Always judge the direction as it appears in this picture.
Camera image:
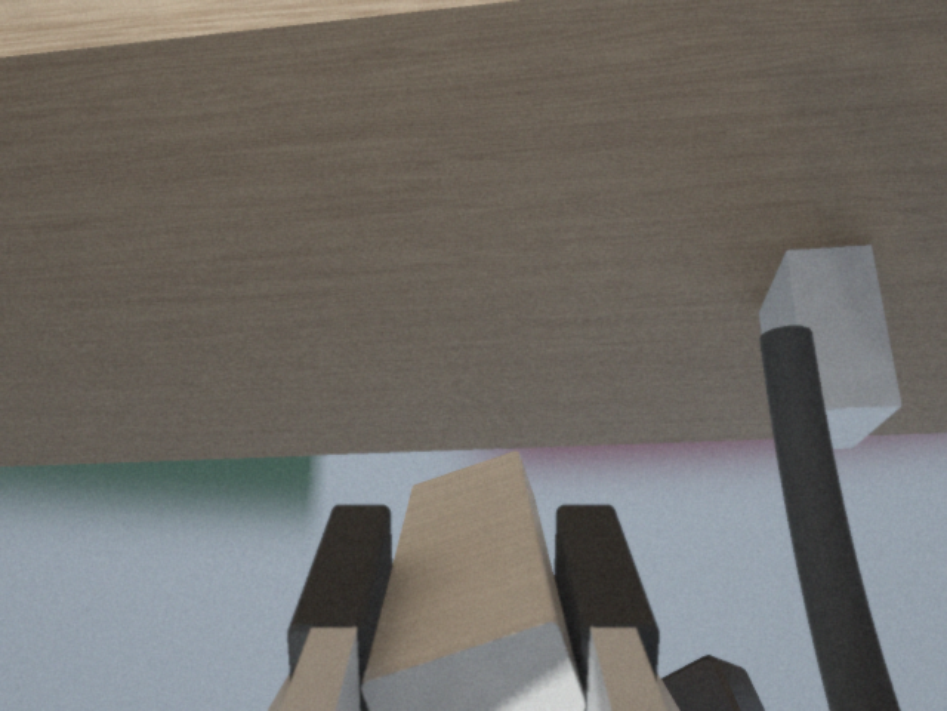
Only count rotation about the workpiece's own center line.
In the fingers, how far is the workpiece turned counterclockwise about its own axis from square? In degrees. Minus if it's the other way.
19
